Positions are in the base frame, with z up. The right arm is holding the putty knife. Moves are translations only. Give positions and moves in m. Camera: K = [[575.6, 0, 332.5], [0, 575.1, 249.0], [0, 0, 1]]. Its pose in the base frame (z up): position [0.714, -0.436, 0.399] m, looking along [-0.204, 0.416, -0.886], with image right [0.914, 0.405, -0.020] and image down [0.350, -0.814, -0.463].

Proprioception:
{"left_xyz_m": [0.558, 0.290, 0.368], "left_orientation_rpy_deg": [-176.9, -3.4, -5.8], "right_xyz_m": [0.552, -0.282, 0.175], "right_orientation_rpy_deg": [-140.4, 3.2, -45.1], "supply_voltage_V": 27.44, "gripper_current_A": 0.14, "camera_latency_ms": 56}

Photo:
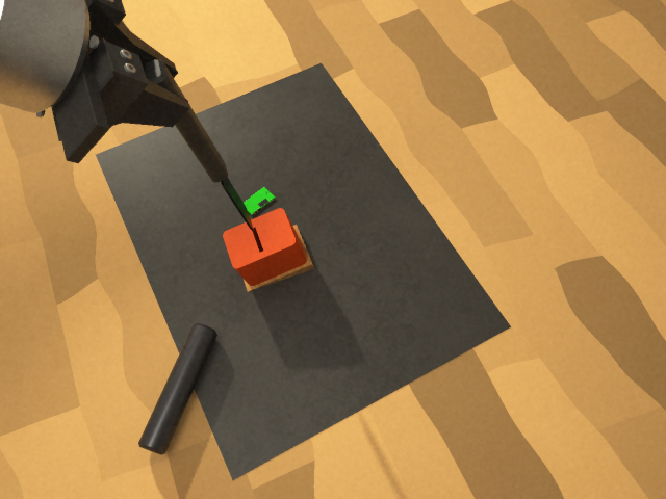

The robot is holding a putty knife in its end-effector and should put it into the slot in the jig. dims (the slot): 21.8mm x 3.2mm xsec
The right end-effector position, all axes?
[0.552, -0.282, 0.175]
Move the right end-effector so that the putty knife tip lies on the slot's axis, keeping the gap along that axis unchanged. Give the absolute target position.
[0.549, -0.284, 0.174]
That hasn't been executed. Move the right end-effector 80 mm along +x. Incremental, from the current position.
[0.080, 0.000, 0.000]
